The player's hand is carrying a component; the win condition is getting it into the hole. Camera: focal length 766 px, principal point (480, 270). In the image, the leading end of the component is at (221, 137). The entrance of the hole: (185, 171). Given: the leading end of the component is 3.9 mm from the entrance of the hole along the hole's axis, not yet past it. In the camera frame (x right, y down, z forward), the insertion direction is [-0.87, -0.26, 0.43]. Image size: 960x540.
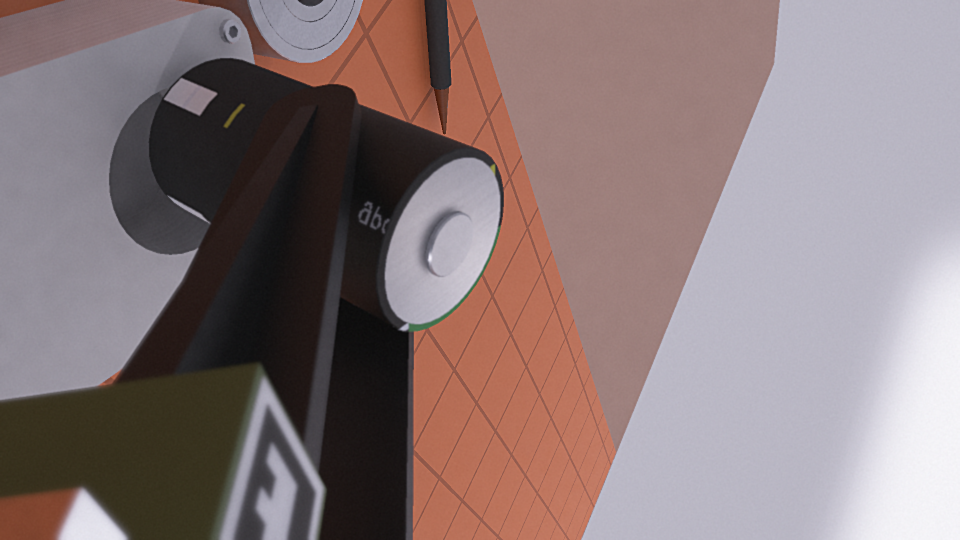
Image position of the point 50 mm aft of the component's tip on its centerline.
(398, 220)
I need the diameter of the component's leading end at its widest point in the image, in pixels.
160 px
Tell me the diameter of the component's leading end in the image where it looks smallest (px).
131 px
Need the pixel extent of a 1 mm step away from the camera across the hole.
3.9
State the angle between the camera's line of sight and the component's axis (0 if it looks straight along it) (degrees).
40°
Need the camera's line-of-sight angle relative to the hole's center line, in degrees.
43°
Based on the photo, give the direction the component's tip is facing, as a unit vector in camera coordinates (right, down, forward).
[-0.79, -0.37, 0.49]
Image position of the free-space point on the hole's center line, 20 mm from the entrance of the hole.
(257, 193)
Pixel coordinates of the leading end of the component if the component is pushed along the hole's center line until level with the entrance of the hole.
(207, 134)
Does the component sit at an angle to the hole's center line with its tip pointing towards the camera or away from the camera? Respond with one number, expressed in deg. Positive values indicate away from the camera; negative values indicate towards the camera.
5
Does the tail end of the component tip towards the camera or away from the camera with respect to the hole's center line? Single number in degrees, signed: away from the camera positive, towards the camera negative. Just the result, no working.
-5
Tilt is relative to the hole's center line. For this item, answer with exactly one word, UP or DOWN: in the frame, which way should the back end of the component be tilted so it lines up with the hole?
UP
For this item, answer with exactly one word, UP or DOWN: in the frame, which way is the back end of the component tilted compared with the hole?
DOWN
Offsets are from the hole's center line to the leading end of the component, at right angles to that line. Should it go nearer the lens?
Yes
